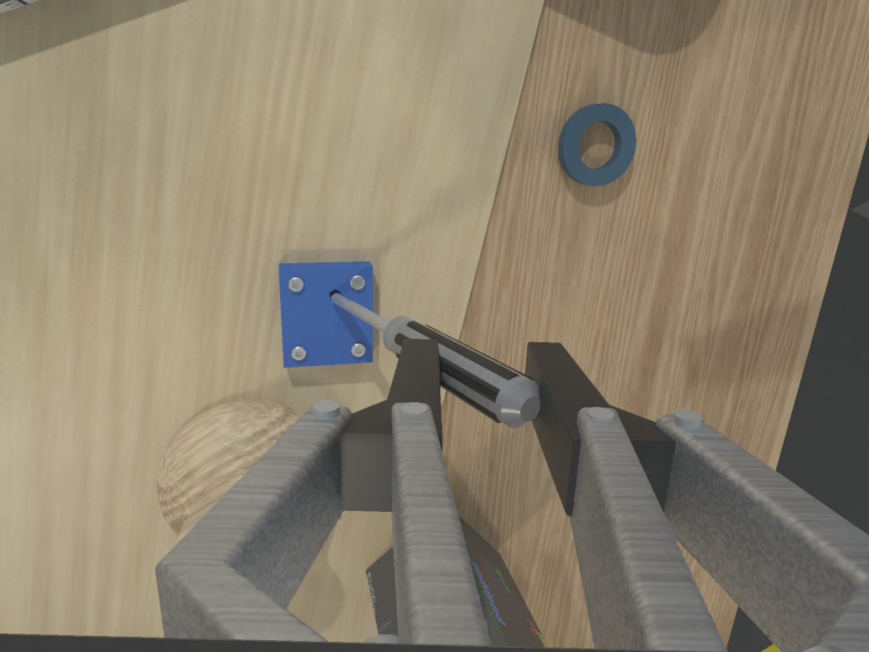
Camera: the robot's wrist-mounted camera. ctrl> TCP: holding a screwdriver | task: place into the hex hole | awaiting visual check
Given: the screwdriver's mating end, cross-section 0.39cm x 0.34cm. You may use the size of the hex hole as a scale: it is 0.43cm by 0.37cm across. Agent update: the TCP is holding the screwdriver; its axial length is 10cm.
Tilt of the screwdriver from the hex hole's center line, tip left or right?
left
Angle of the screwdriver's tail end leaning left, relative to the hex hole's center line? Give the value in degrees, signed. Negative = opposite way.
-18
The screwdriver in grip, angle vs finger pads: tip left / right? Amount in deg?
left, 33 degrees
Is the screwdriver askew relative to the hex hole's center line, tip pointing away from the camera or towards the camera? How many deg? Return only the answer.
towards, 6 degrees
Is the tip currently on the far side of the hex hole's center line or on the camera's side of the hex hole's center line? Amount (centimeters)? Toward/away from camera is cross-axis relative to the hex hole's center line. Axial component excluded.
far side, 0.05 cm
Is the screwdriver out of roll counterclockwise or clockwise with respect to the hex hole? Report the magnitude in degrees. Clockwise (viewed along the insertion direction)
0 degrees
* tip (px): (335,298)
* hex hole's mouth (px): (335,295)
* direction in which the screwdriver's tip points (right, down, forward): [-0.53, -0.27, 0.80]
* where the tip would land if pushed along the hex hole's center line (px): (335,296)
